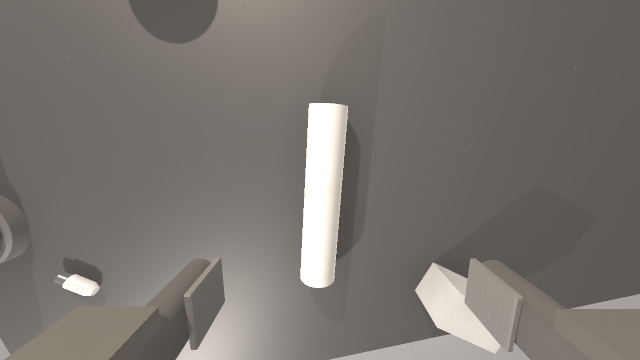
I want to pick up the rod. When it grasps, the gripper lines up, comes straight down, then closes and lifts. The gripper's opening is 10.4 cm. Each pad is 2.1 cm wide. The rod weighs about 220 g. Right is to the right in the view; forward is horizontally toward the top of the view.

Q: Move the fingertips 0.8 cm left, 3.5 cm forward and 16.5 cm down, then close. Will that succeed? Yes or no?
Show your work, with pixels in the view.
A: Open fingertips: (275, 158) and (370, 158)
Their height above the table: 1.2 cm
Way in: clear.
The fingers overlap it by 2.8 cm from their tips.
Width at the pads: 4.0 cm
Once gripped, the pads press on it head-on.
Weight: about 220 g
Center of mass: (322, 197), 4.2 cm horizontally from the middle of where it's gripped
The pads can hold that.
Answer: Yes

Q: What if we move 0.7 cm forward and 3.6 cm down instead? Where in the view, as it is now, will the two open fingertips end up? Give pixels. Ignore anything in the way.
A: (249, 230) and (429, 231)

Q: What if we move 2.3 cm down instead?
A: (241, 252) and (439, 253)

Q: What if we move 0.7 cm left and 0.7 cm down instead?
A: (214, 269) and (441, 270)

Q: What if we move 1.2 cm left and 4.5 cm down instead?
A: (233, 234) and (402, 235)

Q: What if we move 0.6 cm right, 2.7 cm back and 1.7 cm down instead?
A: (253, 306) and (452, 307)

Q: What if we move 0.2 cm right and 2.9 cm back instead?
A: (233, 337) and (463, 338)
